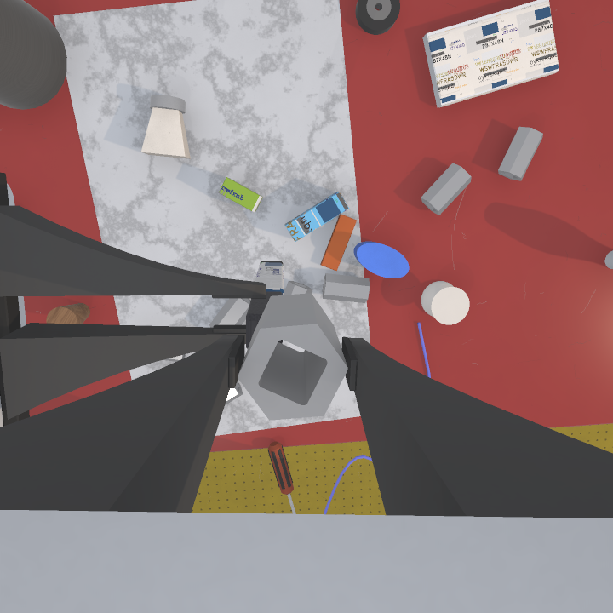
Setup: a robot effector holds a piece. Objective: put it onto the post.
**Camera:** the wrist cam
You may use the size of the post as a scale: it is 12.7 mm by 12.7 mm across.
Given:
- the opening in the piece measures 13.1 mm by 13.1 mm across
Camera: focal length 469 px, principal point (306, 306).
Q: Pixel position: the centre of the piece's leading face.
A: (293, 328)
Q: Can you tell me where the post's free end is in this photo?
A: (264, 333)
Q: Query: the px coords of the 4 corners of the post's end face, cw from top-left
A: (248, 318), (279, 318), (279, 348), (248, 347)
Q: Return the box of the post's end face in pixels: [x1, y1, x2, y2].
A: [248, 318, 279, 348]
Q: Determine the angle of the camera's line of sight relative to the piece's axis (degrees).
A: 14
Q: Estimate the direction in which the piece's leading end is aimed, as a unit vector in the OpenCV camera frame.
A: [-0.02, -0.19, 0.98]
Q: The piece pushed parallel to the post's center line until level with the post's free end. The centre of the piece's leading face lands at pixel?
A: (293, 326)
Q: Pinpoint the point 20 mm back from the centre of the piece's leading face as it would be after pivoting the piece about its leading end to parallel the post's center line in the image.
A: (296, 345)
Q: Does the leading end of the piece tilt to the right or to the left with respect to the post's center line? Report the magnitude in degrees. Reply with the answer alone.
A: 2° right
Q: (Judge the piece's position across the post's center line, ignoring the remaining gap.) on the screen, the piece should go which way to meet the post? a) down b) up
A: a
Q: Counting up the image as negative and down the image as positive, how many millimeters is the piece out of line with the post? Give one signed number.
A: -2.4 mm
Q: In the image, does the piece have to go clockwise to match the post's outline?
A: No.
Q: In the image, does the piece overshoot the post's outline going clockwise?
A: Yes.
